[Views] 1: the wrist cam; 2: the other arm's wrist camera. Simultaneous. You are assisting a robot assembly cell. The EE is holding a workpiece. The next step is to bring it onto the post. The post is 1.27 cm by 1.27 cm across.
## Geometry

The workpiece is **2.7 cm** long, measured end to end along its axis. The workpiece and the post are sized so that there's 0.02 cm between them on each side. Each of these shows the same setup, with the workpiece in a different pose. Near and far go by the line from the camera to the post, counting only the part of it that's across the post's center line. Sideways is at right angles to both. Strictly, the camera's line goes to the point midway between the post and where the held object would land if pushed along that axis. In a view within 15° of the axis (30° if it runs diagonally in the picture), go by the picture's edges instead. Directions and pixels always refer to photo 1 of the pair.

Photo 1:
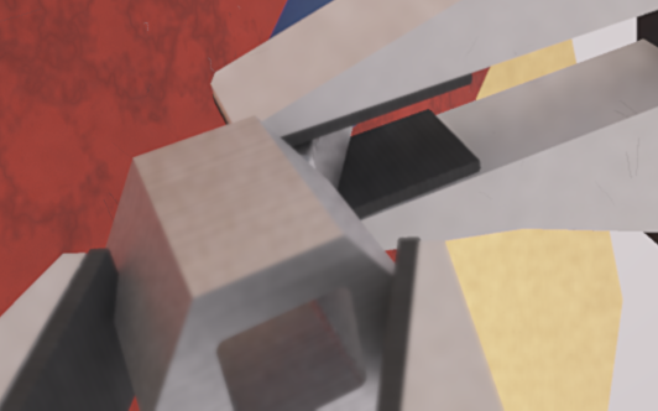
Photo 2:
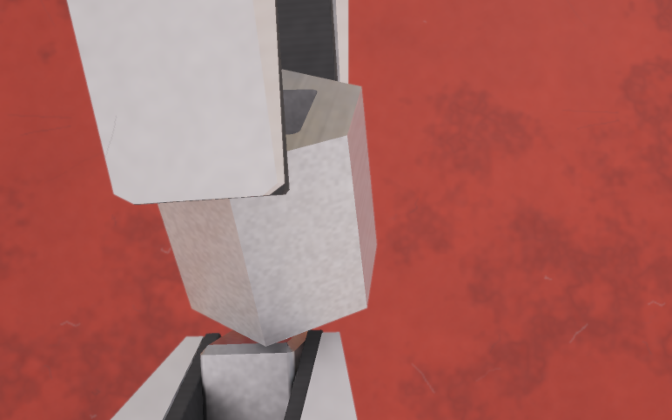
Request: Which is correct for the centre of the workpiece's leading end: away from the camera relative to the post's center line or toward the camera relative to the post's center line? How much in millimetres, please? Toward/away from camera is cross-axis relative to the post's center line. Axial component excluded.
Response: Toward, 1.2 mm
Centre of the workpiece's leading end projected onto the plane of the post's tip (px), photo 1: x=234, y=181
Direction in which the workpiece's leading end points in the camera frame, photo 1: [-0.47, -0.34, 0.82]

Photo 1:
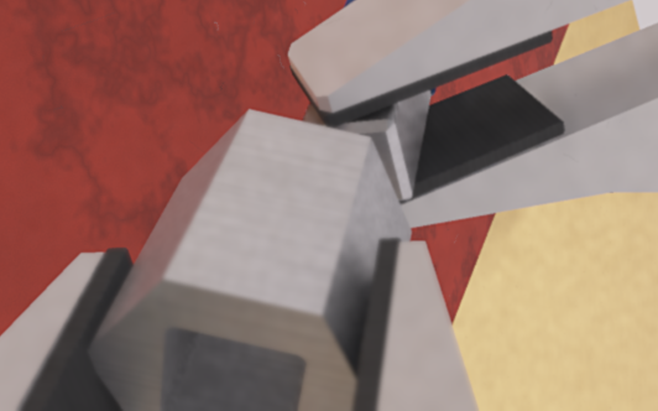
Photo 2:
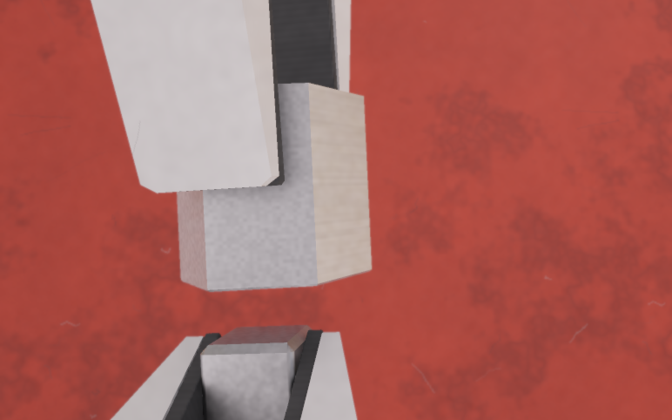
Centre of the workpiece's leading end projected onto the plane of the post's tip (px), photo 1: x=310, y=165
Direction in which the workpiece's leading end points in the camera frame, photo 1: [0.11, -0.49, 0.87]

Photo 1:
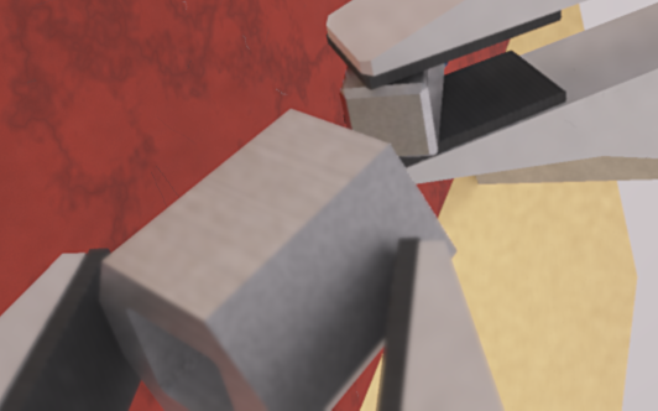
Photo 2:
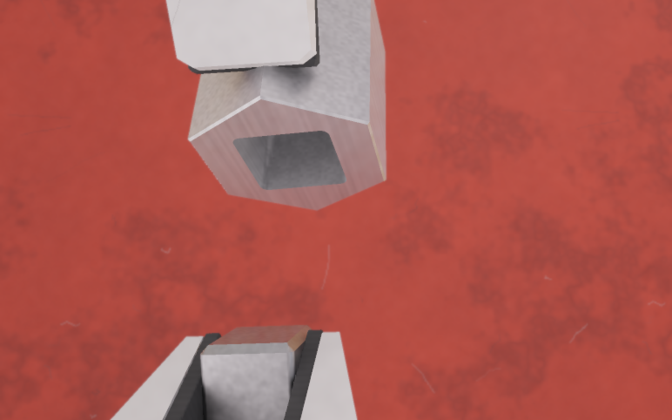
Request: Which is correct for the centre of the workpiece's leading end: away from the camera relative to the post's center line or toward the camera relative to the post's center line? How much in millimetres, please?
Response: Toward, 5.3 mm
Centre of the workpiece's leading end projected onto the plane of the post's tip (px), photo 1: x=380, y=94
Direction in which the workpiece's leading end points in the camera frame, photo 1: [0.57, -0.49, 0.66]

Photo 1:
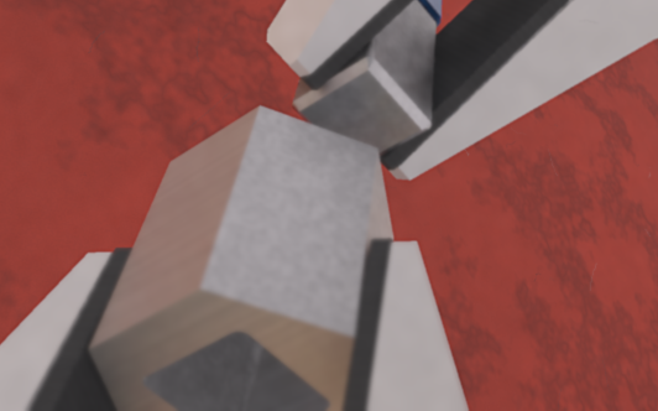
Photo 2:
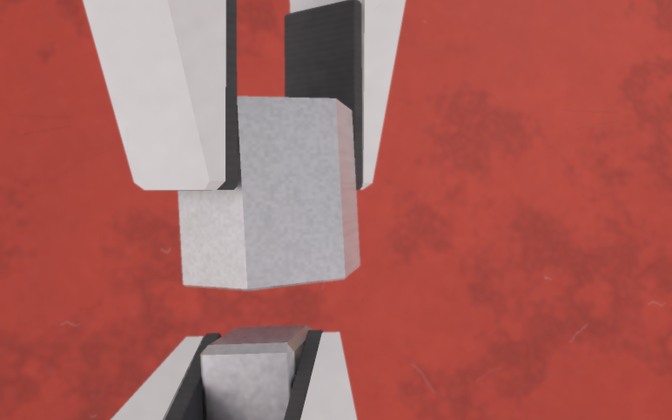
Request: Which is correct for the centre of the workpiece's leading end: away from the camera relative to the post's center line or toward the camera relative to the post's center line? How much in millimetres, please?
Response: Away, 8.8 mm
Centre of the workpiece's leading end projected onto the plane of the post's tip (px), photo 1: x=294, y=163
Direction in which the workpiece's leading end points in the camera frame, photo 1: [0.04, -0.53, 0.85]

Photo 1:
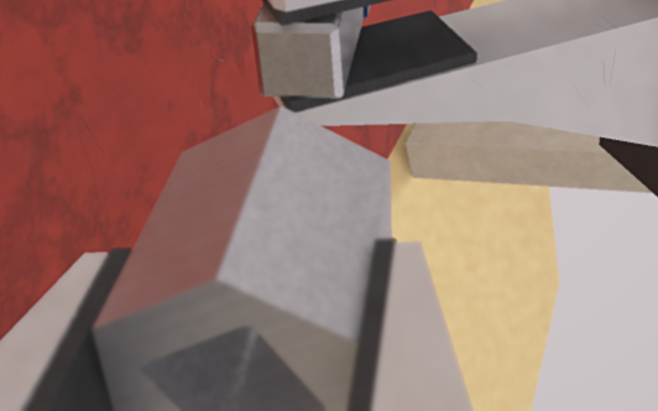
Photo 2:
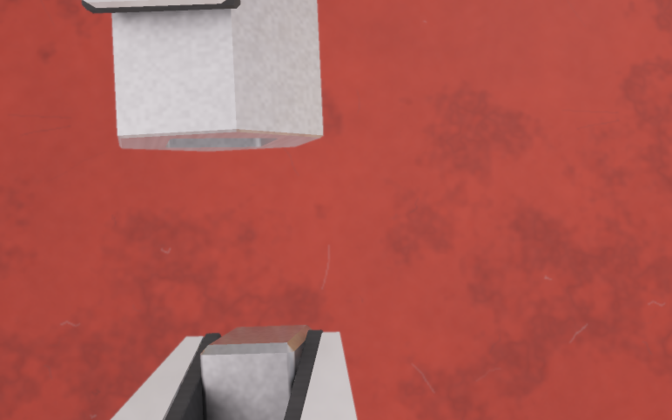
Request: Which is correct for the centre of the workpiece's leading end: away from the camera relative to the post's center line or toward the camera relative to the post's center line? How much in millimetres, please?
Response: Away, 1.2 mm
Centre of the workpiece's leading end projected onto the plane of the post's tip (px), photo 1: x=326, y=82
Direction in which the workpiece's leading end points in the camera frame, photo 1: [0.07, -0.49, 0.87]

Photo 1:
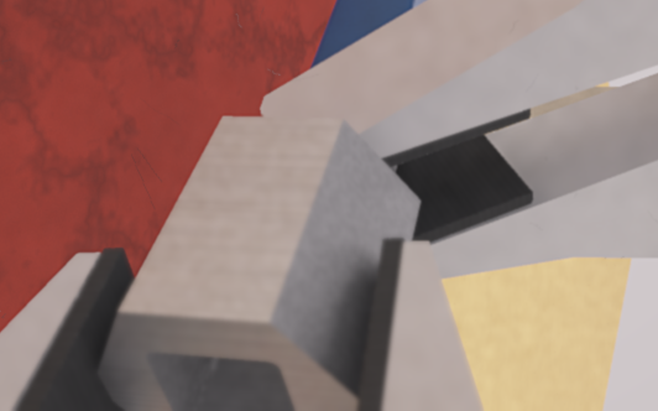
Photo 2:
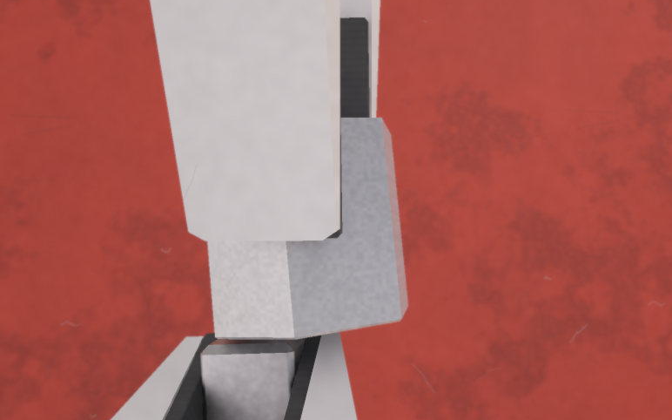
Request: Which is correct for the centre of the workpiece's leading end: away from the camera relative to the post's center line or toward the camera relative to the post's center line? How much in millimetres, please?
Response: Toward, 7.7 mm
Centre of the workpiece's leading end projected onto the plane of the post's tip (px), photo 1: x=307, y=186
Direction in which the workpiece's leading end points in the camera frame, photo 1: [0.17, -0.58, 0.80]
